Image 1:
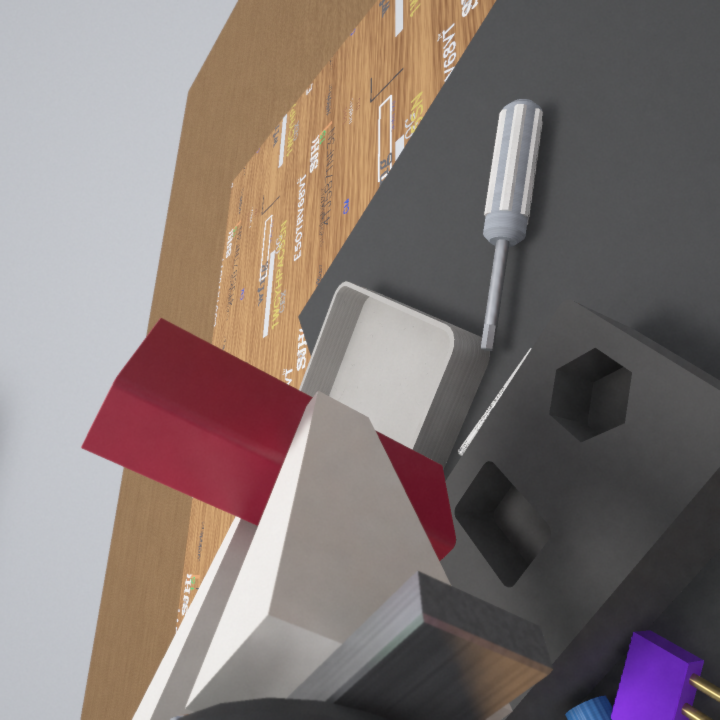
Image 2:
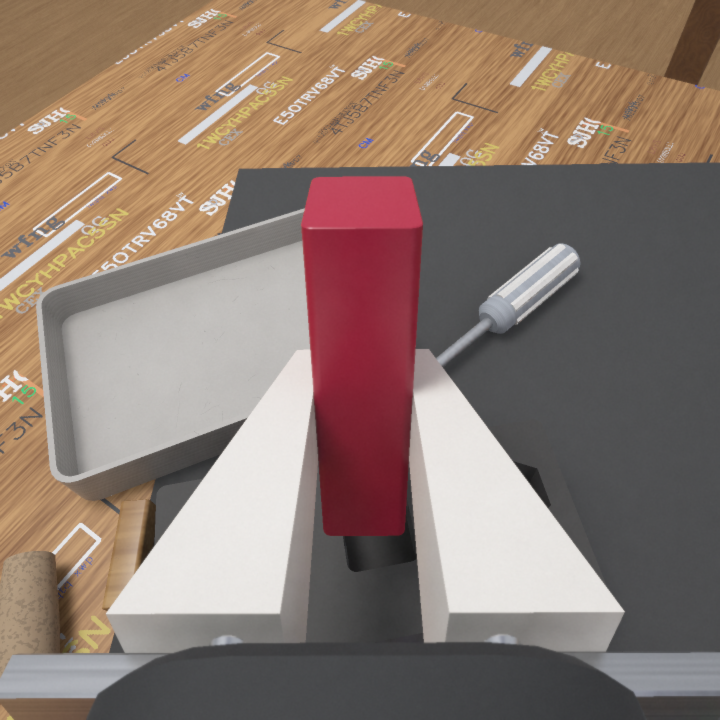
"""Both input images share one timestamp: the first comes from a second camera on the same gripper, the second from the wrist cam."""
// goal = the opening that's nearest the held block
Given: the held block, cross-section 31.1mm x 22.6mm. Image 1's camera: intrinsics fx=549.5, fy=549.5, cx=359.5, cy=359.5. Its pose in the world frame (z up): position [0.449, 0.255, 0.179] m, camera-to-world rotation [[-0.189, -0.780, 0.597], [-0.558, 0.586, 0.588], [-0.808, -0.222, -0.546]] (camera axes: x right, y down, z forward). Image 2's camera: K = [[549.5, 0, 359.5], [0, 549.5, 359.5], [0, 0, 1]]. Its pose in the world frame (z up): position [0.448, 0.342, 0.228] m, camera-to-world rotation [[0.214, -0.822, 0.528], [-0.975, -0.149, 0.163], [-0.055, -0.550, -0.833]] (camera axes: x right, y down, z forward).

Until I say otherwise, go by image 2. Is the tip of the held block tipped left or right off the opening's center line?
Left
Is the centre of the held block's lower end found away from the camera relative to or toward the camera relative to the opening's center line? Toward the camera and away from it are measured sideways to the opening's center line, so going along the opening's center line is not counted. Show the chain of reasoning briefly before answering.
Image 2: tip at (363, 492), opening at (375, 518)
Image 1: tip at (424, 524), opening at (498, 521)
Let g be the gap along the axis, d the offset away from image 2's camera, and s the offset to the right in image 2
s ≈ -2.7 mm
In image 2 it looks 7.6 mm out along the axis: 0.3 g + 0.95 d + 0.02 s = 7.6
In image 1 it looks 19.8 mm out along the axis: 0.65 g + 0.55 d - 0.53 s = 19.8
Solving: g = 29.3 mm, d = -1.2 mm
=> Toward
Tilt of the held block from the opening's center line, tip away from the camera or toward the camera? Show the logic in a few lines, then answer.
Tip at (363, 492)
50 mm back along its center line: (362, 352)
If it were straight, that would be at (352, 413)
The difference has a component of 66.6 px away from the camera
At about 3.68 px/mm, that's 66.6 / 3.68 = 18.1 mm
Its back end leans asin(18.1 / 50) = 21° that way, so its tip points toward the camera
=> Toward
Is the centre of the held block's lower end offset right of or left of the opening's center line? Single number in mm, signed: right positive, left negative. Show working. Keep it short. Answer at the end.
Tip at (363, 492), opening at (375, 518)
Gap along the axis ≈ 29.2 mm
Pushed straight in, it lands at (368, 522)
Its miss has a component of 8.0 px left
Scale that way ≈ 2.94 px/mm
Offset = 8.0 / 2.94 = 2.7 mm
=> -2.7
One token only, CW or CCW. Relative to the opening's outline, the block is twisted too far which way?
CW
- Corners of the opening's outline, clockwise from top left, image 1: (488, 457), (554, 531), (508, 592), (451, 512)
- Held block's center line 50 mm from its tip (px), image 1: (265, 447)
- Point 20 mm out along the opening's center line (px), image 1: (451, 516)
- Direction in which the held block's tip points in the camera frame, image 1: [0.84, 0.47, 0.26]
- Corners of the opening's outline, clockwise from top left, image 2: (334, 479), (400, 467), (420, 559), (348, 573)
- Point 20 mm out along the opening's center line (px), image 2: (373, 498)
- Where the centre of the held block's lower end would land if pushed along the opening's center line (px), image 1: (495, 530)
